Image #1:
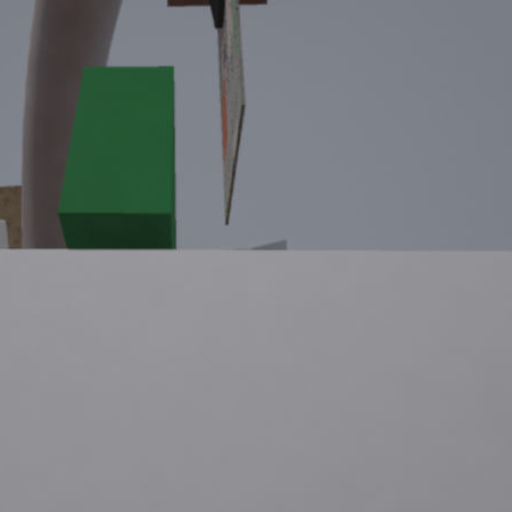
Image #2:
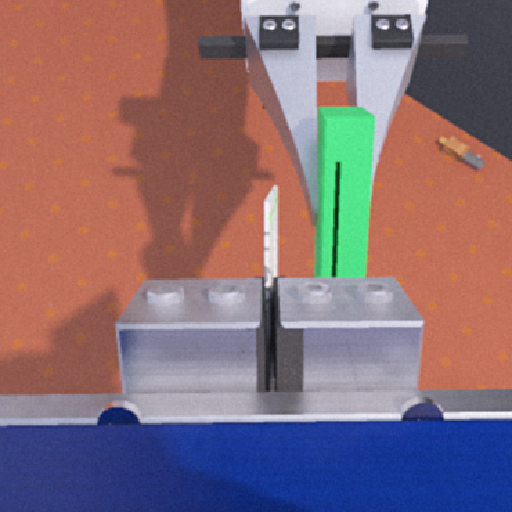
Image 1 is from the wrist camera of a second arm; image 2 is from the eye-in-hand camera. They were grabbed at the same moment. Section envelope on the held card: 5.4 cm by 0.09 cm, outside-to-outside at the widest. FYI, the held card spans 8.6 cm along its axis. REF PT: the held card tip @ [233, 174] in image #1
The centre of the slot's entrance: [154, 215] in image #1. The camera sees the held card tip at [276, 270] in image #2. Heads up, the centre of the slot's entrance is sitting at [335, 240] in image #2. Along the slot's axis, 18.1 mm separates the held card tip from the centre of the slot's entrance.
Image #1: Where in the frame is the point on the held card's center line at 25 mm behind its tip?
[230, 101]
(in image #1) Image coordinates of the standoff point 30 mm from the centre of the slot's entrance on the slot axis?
[158, 133]
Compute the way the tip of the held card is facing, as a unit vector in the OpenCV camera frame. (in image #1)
[0.00, 0.90, -0.43]
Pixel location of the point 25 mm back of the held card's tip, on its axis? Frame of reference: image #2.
[274, 286]
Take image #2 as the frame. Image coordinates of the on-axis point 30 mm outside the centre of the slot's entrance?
[343, 272]
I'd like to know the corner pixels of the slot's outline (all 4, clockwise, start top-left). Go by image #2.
[335, 162], [341, 162], [335, 309], [330, 309]
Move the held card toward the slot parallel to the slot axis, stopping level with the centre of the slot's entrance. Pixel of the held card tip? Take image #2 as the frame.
[277, 250]
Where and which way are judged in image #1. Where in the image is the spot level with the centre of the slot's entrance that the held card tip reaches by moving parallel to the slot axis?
[237, 226]
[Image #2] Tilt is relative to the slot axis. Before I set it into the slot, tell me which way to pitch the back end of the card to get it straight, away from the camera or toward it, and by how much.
Away from the camera by 11°
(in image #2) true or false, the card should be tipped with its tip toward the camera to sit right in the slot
true
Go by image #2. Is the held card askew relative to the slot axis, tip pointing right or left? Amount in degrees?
2° left
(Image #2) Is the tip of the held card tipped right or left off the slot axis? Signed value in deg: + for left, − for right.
2
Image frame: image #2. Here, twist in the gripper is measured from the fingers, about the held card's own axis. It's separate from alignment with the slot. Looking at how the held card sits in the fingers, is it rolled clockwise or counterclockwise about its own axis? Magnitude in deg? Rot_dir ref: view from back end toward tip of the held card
0°
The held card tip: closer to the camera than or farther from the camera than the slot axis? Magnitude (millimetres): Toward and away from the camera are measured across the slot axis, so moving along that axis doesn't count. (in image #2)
2.1 mm farther
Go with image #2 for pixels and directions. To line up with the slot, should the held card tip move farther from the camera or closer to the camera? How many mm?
2.1 mm closer
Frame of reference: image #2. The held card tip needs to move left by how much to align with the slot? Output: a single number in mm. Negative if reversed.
-20.7
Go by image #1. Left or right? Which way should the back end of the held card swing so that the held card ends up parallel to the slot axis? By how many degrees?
0°
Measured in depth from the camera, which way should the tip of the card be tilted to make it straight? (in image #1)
Toward the camera
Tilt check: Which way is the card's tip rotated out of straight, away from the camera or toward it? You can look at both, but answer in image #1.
The tip is rotated 11° away from the camera.
